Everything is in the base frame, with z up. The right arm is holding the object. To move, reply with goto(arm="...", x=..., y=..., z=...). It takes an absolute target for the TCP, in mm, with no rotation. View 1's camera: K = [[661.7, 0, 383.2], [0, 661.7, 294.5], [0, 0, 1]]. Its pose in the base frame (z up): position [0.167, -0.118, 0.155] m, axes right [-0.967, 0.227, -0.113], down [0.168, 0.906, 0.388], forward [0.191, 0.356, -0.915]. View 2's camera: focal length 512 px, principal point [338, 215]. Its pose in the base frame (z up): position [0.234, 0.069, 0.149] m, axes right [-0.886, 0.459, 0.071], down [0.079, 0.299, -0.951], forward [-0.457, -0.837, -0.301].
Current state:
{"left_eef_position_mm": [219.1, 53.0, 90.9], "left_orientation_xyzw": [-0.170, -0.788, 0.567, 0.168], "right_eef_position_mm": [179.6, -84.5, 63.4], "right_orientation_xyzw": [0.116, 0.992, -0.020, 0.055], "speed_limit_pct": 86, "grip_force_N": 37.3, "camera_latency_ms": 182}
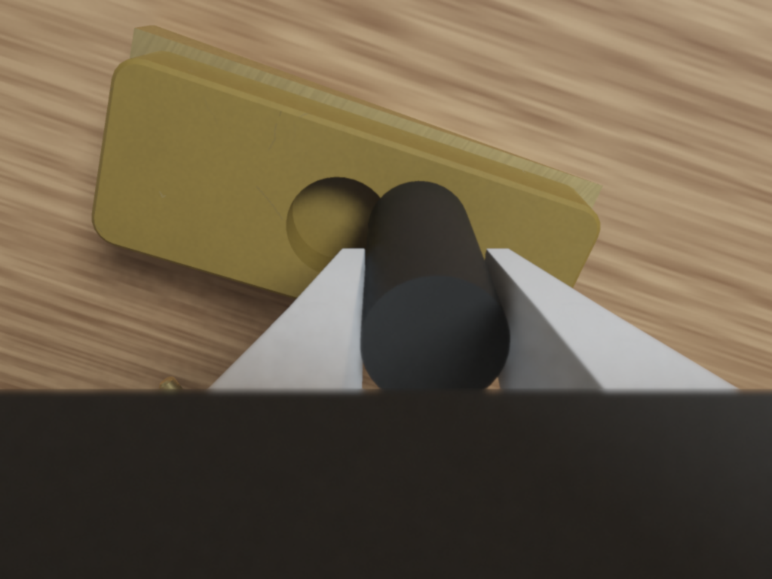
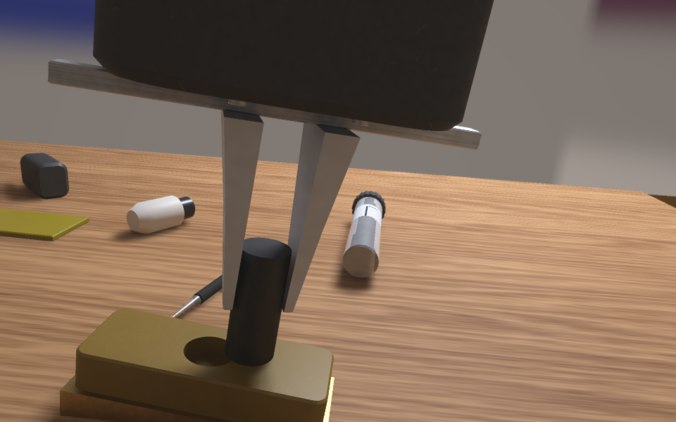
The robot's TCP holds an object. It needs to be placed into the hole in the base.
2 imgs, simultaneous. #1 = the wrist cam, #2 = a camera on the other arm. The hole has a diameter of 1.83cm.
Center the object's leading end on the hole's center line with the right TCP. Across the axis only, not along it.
goto(arm="right", x=192.9, y=-87.9, z=64.9)
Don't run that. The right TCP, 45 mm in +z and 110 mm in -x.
goto(arm="right", x=69.6, y=-84.5, z=108.4)
